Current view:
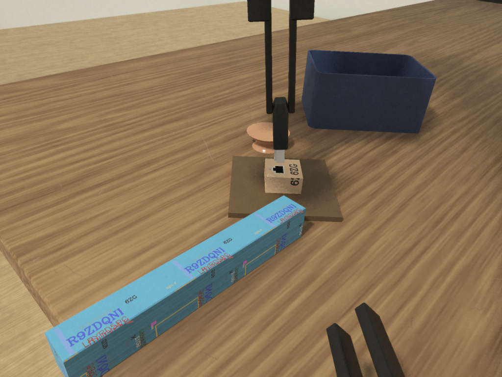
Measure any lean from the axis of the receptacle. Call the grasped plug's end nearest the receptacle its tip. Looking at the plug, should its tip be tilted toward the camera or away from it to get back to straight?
toward
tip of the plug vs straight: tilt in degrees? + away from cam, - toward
+8.5°
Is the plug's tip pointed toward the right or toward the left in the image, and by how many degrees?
Toward the right, 4.9°
